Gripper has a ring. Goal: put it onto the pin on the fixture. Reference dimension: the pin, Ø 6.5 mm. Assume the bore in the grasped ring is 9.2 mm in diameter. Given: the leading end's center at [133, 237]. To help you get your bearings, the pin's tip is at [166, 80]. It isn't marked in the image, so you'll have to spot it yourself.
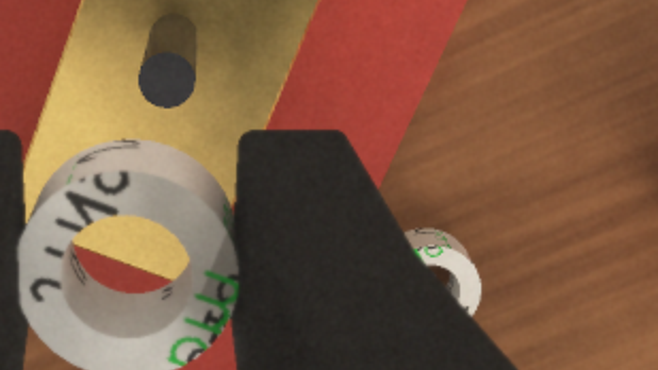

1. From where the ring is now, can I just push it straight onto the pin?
Yes. It's lined up and straight, so push it straight on.
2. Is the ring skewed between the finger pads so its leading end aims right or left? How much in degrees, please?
Right, 4°
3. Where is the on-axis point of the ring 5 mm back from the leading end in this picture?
[128, 262]
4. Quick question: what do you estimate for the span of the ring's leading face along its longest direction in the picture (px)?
206 px
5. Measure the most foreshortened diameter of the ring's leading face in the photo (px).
191 px
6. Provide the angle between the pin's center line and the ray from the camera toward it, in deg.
13°
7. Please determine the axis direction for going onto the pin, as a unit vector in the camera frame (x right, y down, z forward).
[0.07, -0.35, 0.94]
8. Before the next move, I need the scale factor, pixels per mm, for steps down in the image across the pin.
8.6
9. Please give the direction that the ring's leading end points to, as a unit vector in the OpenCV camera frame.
[0.07, -0.35, 0.93]
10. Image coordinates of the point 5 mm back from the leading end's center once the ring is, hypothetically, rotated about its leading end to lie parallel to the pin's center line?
[128, 262]
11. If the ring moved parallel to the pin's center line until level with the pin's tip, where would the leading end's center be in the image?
[161, 77]
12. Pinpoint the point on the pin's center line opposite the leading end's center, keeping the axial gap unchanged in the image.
[140, 241]
